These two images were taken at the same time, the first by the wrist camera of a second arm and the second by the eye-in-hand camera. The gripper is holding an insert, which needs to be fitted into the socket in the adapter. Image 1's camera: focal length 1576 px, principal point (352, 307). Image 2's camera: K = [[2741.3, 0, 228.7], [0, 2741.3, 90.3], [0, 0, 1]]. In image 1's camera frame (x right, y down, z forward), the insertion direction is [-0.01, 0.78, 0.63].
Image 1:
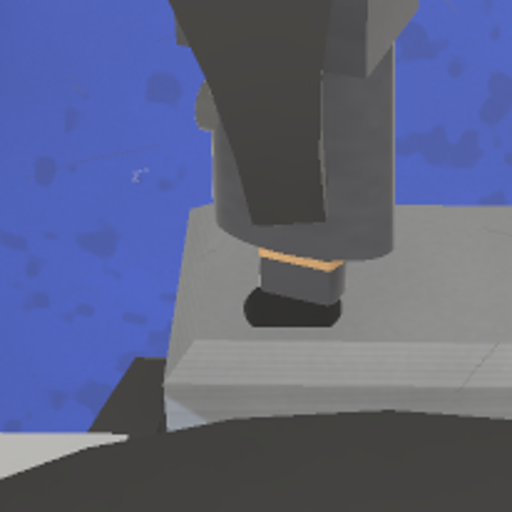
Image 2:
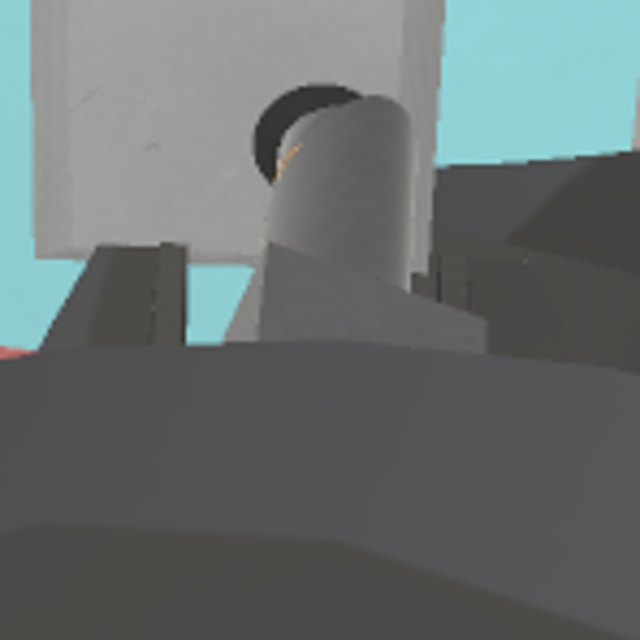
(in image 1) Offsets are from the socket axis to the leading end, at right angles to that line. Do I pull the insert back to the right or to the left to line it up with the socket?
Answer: left
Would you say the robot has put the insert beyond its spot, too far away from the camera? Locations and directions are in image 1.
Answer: No
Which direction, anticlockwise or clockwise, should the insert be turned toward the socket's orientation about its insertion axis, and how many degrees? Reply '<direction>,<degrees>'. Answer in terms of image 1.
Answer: anticlockwise,20
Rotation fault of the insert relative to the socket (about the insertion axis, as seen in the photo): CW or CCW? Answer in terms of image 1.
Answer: CW
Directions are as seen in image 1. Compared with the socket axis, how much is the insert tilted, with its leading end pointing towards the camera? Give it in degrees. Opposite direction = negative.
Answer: 2
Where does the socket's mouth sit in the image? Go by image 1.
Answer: (292, 307)
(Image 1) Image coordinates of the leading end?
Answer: (304, 285)
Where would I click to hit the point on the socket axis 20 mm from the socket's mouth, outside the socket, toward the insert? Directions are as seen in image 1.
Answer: (288, 88)
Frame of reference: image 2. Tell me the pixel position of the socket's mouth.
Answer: (322, 145)
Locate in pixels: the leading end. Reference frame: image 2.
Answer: (340, 158)
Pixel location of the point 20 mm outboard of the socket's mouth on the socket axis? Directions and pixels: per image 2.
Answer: (319, 346)
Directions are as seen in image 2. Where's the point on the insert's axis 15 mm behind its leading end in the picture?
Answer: (329, 308)
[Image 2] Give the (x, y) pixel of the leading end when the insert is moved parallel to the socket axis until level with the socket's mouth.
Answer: (340, 131)
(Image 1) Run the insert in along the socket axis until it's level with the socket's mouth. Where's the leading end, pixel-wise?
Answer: (304, 315)
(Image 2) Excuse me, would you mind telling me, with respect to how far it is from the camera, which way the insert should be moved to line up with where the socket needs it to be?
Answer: Farther from the camera
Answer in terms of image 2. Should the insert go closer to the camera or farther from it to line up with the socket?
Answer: Farther
